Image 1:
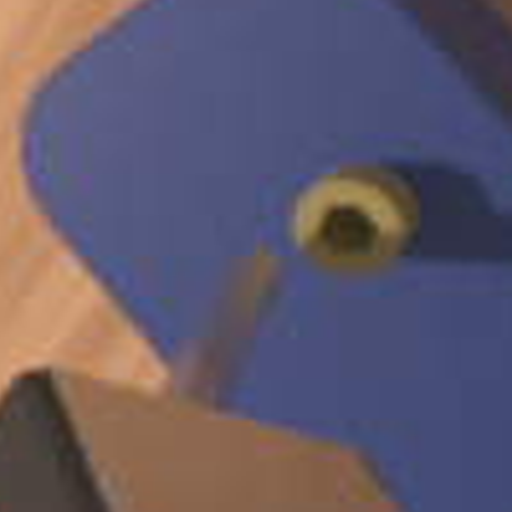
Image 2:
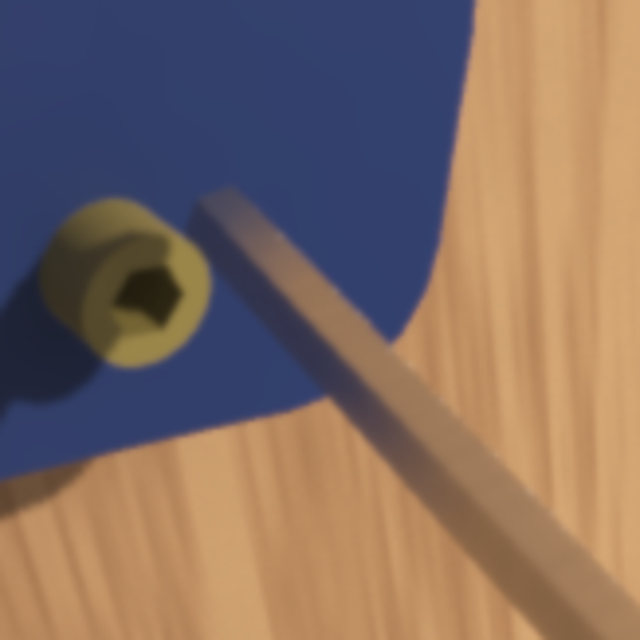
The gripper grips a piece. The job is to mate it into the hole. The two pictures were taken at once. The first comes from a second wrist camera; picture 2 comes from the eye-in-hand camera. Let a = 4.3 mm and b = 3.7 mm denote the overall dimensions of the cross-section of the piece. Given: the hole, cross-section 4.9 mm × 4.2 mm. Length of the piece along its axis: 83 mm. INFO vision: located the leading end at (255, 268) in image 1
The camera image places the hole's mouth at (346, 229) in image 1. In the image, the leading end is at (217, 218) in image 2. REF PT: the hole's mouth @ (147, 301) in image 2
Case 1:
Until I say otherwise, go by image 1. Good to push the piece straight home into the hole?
No. Tilt the piece's tail end 6° left, pivoting on its leading end. Turn it 16° clockwise, as seen from its tail end. Move the piece 5.8 mm right and 3.5 mm up in the image. Then slide it straight in.
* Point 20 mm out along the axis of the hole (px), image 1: (285, 300)
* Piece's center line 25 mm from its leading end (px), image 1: (203, 376)
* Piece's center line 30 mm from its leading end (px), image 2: (487, 509)
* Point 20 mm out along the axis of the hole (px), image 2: (325, 451)
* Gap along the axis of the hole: 4.4 mm
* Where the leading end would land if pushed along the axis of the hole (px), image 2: (182, 192)
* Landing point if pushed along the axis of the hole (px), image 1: (268, 254)

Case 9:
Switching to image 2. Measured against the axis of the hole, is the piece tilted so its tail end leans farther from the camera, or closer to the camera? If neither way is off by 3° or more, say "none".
none
